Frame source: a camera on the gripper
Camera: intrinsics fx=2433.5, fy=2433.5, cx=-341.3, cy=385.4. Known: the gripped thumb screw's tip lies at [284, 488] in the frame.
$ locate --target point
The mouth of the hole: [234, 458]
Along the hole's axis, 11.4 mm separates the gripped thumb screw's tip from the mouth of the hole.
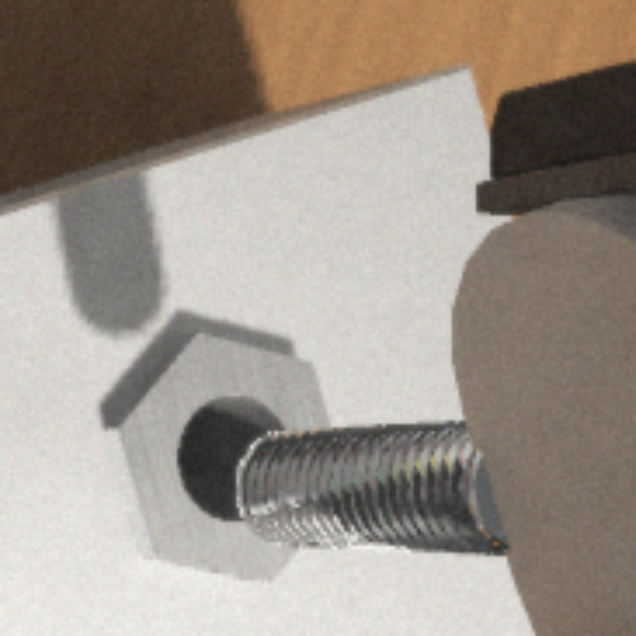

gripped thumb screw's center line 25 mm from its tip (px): [612, 486]
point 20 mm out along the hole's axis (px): [446, 459]
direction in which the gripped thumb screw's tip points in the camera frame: [-0.28, 0.04, 0.96]
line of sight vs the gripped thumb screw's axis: 31 deg
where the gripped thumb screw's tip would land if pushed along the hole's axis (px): [176, 484]
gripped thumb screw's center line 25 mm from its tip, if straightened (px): [607, 497]
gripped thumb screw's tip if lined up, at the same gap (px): [347, 459]

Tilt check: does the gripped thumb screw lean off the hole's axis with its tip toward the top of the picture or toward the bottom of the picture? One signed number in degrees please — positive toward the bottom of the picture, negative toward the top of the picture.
1

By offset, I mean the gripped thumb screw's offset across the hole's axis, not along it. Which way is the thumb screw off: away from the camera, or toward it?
toward

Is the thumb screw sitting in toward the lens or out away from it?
in

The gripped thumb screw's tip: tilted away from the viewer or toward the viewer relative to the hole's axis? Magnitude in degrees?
toward, 1 deg

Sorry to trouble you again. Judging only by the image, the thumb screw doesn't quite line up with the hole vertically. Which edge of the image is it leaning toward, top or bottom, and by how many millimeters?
Bottom, 2 mm

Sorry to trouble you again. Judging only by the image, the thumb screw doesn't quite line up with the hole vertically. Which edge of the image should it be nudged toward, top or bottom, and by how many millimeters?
Top, 2 mm
